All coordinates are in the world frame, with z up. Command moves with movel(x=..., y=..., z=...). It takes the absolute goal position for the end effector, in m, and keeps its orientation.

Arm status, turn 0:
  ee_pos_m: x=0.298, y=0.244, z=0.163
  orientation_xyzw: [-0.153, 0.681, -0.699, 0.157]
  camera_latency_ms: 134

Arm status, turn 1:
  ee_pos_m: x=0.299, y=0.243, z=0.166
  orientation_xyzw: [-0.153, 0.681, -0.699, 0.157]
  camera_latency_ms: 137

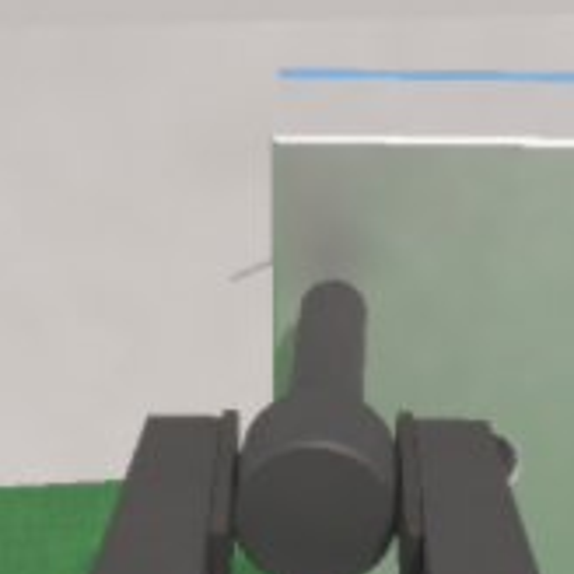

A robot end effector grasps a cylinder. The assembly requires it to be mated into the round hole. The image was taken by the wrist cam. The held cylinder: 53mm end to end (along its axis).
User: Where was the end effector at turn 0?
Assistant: x=0.298, y=0.244, z=0.163

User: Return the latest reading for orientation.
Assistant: [-0.153, 0.681, -0.699, 0.157]
